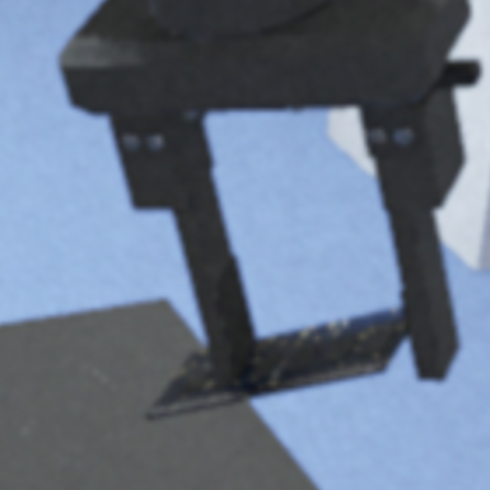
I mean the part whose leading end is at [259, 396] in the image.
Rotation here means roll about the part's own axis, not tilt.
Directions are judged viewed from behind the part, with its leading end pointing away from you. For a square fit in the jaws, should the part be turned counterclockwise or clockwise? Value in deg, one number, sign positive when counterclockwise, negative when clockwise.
17

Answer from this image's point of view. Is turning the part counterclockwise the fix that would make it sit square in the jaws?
No
